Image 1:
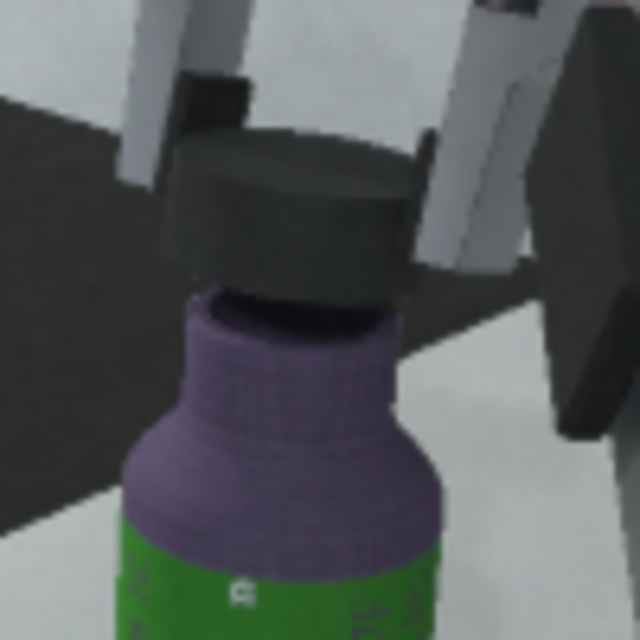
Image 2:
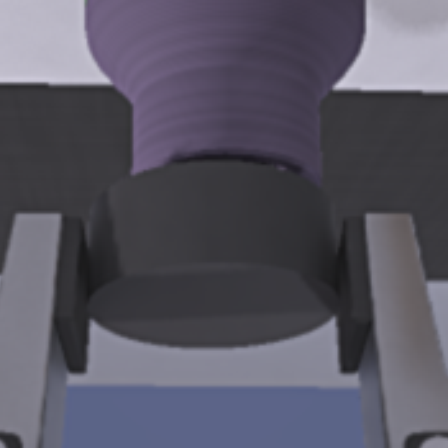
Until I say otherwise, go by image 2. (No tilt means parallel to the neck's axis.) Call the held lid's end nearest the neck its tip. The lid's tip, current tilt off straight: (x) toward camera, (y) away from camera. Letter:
y

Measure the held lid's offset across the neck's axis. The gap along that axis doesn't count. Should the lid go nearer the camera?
No

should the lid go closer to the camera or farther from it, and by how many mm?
farther from the camera, 2.5 mm

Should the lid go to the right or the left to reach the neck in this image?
The right
